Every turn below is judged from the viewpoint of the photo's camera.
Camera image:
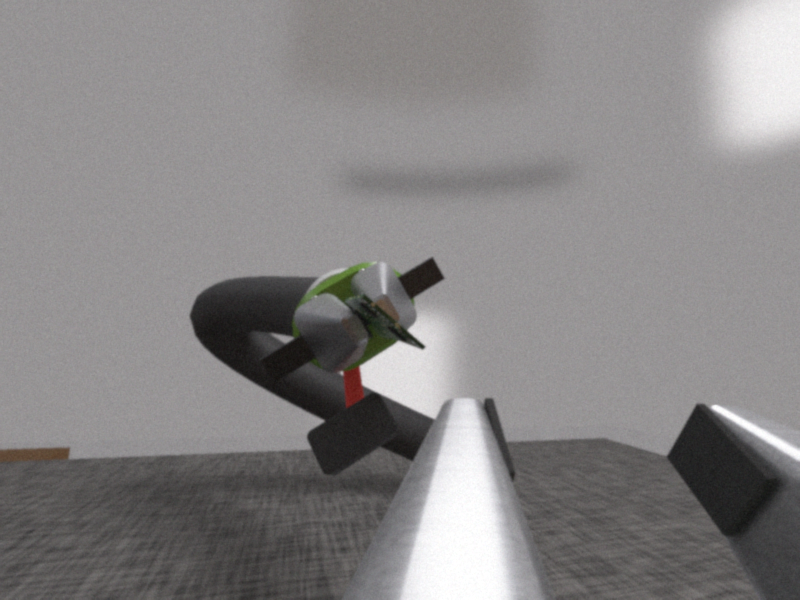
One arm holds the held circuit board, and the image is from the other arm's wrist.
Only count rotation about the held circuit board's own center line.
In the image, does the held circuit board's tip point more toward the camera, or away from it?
Toward
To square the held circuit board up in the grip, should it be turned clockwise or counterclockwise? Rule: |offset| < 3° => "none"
Clockwise
